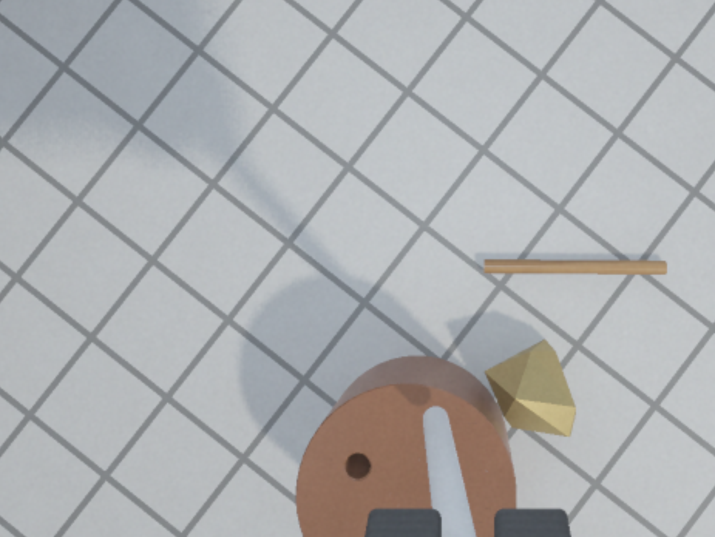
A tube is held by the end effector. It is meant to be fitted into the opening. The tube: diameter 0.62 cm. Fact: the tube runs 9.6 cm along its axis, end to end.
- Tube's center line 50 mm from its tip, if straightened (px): [422, 499]

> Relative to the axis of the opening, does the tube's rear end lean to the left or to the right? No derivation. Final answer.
Right

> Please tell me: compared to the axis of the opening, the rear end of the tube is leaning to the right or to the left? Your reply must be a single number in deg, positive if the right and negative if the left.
5
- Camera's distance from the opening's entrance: 19.5 cm
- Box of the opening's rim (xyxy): [344, 453, 370, 479]
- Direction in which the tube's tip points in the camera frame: [-0.09, 0.04, 0.99]

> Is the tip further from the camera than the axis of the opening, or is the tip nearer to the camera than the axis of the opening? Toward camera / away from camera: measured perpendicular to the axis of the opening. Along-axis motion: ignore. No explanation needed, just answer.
Nearer

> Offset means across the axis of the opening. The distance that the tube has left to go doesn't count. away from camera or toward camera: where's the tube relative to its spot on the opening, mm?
toward camera, 19.3 mm
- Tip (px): [435, 419]
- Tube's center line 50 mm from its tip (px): [449, 501]
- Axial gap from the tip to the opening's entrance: 0.0069 m
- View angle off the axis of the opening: 21 deg
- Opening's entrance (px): [357, 466]
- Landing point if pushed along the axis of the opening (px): [436, 411]
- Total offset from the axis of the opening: 0.0244 m
